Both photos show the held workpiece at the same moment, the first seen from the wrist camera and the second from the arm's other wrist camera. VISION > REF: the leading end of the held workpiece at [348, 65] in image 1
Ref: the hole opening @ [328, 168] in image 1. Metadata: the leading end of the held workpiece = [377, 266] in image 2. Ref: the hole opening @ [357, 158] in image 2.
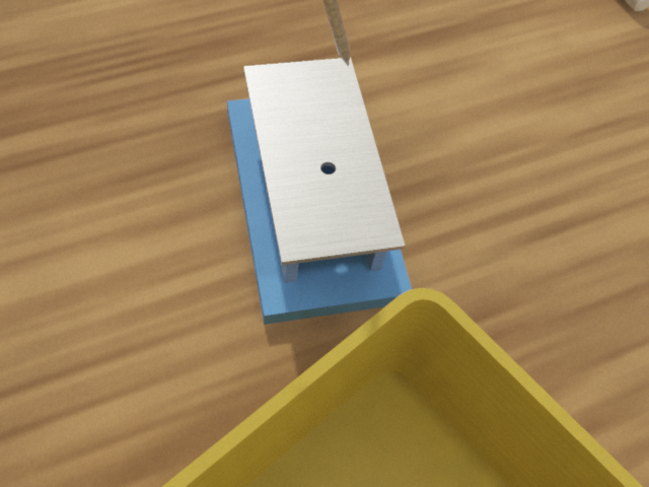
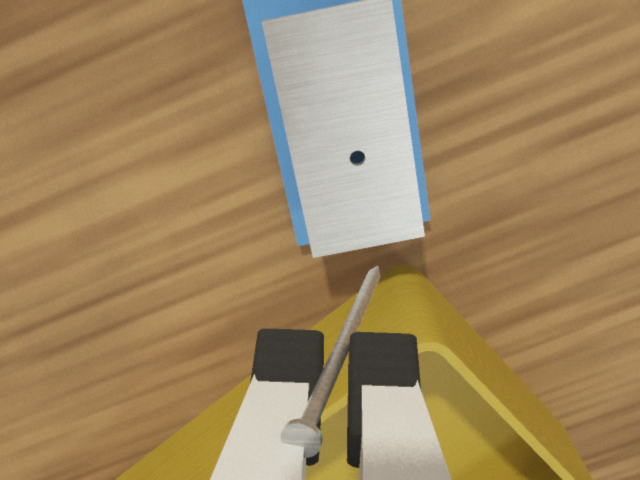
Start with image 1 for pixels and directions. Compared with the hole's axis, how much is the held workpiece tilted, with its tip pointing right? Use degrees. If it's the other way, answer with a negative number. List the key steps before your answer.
Tip at [348, 65]
10 mm back along its center line: [337, 25]
If it were straight, that would be at [354, 25]
The difference has a component of 17.3 px left
At about 5.62 px/mm, that's 17.3 / 5.62 = 3.1 mm
Its rear end leans asin(3.1 / 10) = 18° that way, so its tip points right
Final answer: 18
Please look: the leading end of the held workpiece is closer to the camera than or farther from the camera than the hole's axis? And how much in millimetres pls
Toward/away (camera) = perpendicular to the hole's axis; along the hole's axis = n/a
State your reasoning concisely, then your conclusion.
Image 1: tip at [348, 65], hole at [328, 168]
Image 2: tip at [377, 266], hole at [357, 158]
Let g be the gap along the axis, d the offset away from image 1's camera, and s the offset to the right in image 1
s ≈ 0.8 mm
In image 1 it looks 19.7 mm out along the axis: 0.59 g + 0.8 d = 19.7
In image 2 it looks 20.9 mm out along the axis: 0.34 g - 0.85 d + 0.41 s = 20.9
Solving: g = 42.9 mm, d = -7.0 mm
Final answer: Closer, 7.0 mm
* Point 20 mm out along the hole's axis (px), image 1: [336, 115]
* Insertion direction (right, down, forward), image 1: [-0.09, 0.50, 0.86]
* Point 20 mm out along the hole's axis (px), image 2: [366, 187]
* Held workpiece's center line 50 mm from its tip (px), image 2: [305, 429]
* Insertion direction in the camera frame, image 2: [-0.05, -0.43, 0.90]
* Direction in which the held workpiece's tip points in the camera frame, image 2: [0.26, -0.39, 0.88]
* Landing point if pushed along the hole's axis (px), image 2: [355, 186]
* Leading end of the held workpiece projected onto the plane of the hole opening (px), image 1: [327, 192]
